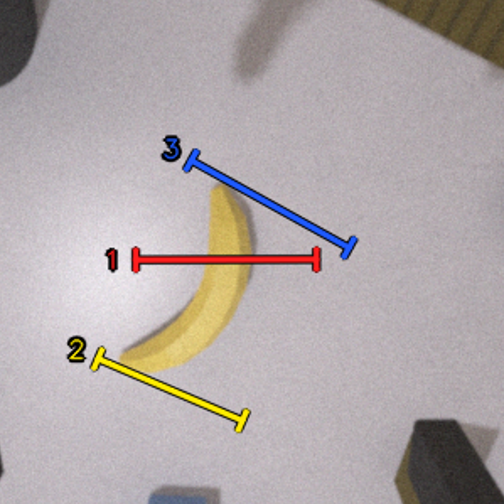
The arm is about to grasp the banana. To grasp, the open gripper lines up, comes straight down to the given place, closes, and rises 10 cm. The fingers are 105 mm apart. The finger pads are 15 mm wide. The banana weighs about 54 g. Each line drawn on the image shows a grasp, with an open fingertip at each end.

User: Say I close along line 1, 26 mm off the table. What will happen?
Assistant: The fingers miss it, and close on air.
